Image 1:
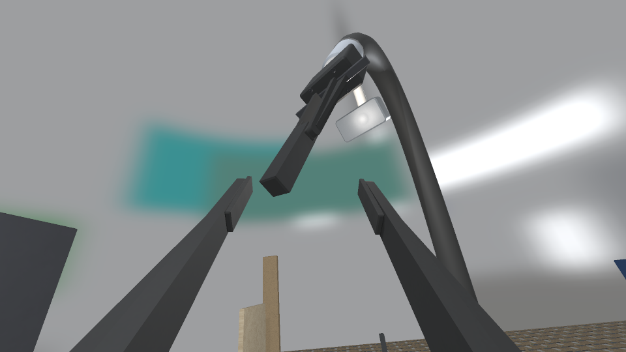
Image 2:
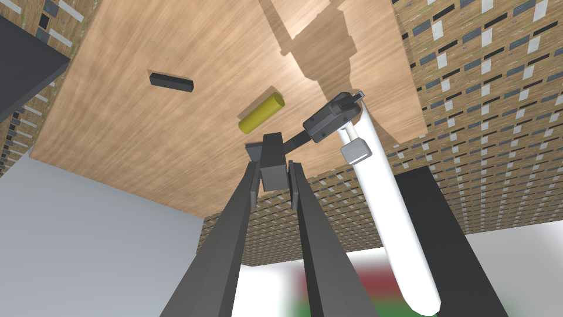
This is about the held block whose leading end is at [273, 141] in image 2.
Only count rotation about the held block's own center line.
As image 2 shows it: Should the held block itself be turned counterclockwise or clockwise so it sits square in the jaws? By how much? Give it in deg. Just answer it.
Clockwise, 10 degrees
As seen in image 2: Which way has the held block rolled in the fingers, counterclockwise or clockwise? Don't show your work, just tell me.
Counterclockwise
